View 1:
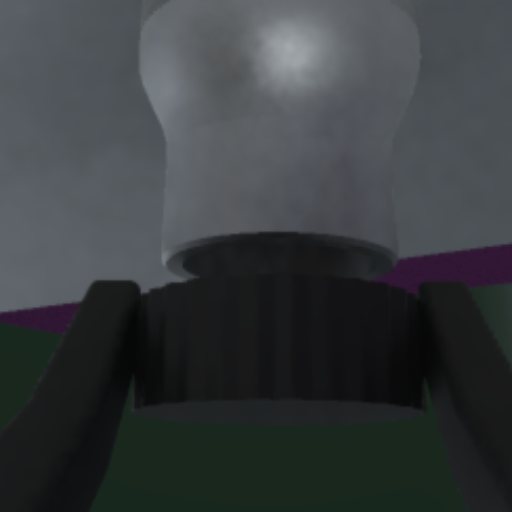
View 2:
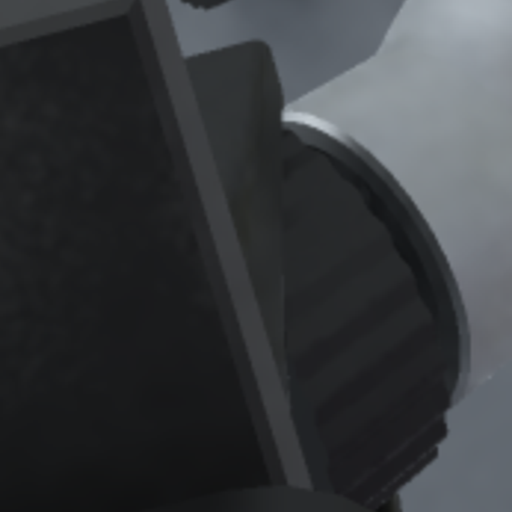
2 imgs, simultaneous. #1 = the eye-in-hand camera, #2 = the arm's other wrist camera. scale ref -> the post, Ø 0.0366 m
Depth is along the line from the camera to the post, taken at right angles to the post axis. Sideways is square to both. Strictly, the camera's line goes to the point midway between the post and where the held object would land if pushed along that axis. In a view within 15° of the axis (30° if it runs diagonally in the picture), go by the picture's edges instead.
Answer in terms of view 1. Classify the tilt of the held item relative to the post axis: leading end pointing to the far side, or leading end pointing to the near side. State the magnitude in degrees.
0 degrees
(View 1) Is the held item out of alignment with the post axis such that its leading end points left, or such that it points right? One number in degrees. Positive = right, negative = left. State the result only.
0
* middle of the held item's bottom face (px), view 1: (278,303)
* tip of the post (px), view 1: (279,267)
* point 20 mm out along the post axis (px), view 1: (279,408)
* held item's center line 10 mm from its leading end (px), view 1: (278,374)
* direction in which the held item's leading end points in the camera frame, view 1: [0.00, -0.88, 0.47]
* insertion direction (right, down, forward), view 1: [0.00, -0.88, 0.47]
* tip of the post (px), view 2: (341,267)
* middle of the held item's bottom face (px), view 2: (304,291)
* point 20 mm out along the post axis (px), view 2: (198,365)
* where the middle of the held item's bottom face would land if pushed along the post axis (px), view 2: (341,266)
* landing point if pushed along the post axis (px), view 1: (278,267)
